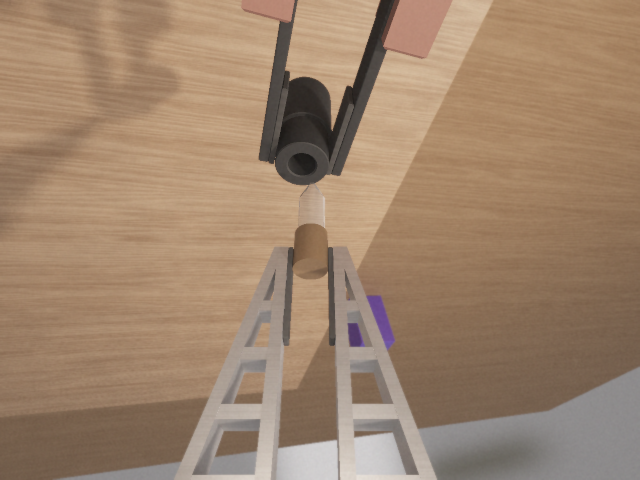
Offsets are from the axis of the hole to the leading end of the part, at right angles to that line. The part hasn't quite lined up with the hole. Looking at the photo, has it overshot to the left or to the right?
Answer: It has overshot to the right.
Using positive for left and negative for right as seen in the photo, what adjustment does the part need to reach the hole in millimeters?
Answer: +4.3 mm
